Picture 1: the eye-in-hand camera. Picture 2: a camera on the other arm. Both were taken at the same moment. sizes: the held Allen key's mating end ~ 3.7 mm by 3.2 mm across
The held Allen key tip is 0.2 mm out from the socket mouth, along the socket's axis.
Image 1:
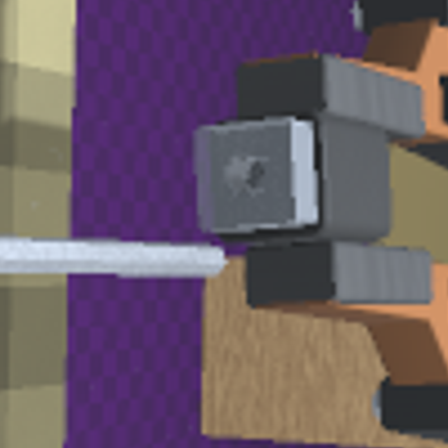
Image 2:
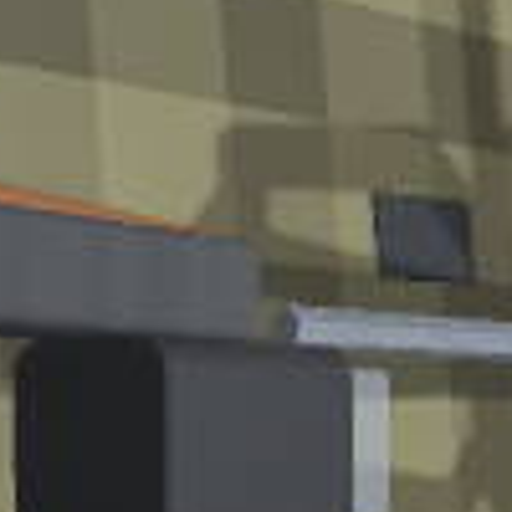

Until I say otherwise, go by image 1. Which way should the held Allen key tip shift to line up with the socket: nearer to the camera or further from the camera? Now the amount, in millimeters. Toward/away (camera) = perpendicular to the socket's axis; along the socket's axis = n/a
nearer, 3 mm

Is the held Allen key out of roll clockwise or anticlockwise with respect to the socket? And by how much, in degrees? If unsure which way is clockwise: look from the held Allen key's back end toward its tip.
Unclear from this view: somewhere between 44.0 degrees clockwise and 9.0 degrees clockwise. I'd look again from closer, or from another side.

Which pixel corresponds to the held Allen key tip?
[213, 260]

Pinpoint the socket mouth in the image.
[243, 174]

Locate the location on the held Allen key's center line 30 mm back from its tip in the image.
[58, 255]

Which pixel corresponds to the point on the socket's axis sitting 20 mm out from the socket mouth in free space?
[148, 162]

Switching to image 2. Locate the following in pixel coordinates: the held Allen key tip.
[285, 327]

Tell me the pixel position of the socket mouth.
[326, 444]

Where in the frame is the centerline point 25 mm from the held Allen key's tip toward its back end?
[475, 339]

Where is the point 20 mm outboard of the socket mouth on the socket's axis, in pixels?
[480, 442]

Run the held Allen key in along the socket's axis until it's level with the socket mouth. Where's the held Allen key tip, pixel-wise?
[284, 327]

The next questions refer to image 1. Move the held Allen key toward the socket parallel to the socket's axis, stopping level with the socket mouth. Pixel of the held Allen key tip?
[214, 260]

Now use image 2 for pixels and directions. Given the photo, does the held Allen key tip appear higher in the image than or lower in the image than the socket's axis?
higher

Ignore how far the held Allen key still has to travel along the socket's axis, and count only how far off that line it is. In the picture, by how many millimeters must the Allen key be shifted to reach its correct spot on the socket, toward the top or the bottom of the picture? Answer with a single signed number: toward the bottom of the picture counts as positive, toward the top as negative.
+10 mm
